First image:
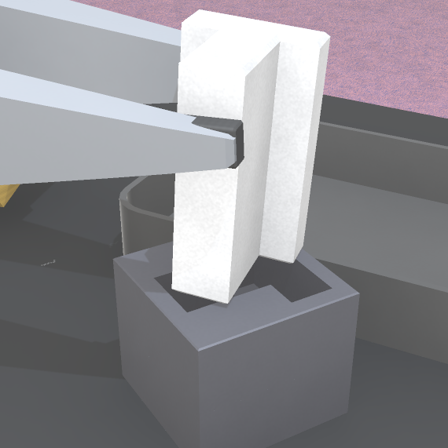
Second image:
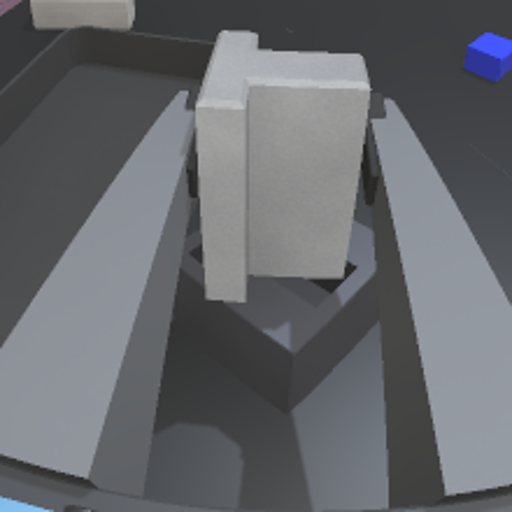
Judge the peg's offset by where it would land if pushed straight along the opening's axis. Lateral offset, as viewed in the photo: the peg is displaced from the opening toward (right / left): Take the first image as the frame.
Left
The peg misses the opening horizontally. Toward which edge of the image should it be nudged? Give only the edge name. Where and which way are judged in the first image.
right
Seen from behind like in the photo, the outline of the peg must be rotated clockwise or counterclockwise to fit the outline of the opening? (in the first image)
clockwise
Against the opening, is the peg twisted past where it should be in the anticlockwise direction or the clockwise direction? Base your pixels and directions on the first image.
anticlockwise
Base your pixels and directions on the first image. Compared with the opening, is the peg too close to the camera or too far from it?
Too far
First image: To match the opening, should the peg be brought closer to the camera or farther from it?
Closer
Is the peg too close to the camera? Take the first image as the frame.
No.
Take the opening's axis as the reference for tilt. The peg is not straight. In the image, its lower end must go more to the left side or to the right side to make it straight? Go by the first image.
right
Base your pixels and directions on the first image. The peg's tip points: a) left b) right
a
